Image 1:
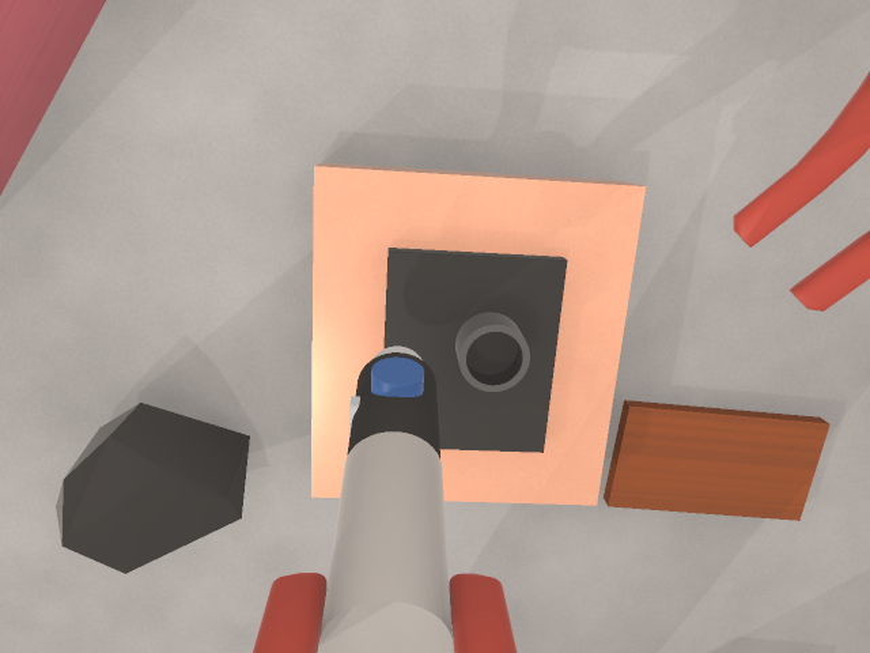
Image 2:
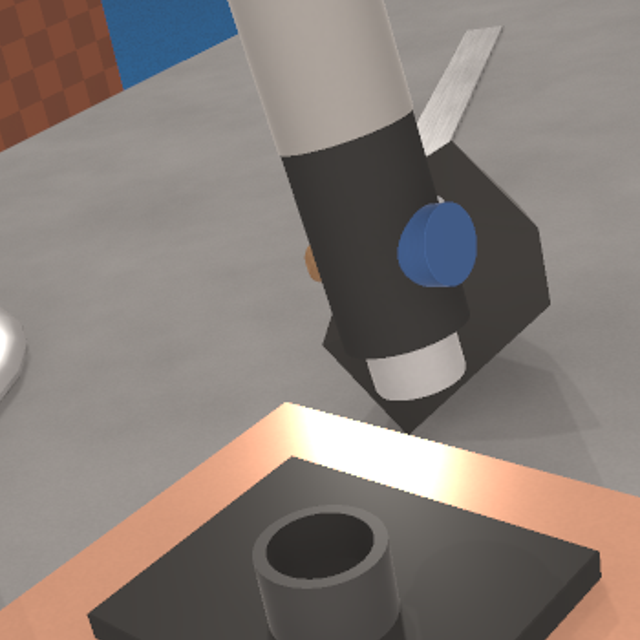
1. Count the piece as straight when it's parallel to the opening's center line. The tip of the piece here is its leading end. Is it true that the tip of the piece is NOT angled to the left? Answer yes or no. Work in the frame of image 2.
yes
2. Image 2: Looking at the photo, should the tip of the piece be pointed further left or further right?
It should be pointed further left.
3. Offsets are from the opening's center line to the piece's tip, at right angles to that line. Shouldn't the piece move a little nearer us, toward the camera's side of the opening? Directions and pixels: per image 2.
Yes
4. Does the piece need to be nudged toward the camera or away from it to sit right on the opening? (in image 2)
Toward it
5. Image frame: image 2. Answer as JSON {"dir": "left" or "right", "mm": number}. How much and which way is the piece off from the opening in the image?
{"dir": "right", "mm": 17.3}
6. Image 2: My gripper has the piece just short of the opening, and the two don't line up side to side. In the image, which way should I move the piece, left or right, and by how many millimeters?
Left, 17.3 mm
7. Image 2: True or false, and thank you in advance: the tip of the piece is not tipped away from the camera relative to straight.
True
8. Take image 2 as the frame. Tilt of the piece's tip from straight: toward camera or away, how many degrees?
Toward, 8°
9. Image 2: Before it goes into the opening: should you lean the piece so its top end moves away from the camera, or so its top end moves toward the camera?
toward
